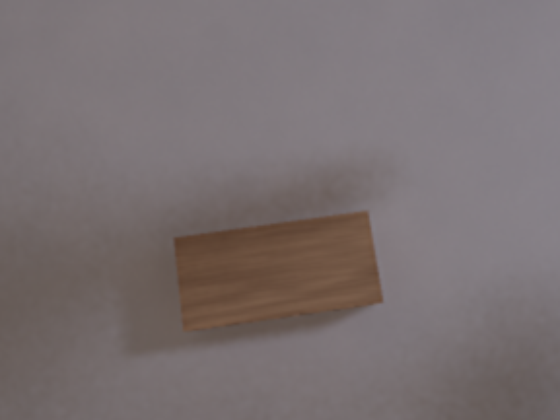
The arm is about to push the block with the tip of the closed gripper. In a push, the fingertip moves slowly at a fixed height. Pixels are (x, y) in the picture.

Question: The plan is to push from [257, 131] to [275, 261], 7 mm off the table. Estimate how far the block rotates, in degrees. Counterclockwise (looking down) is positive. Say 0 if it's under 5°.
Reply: 0
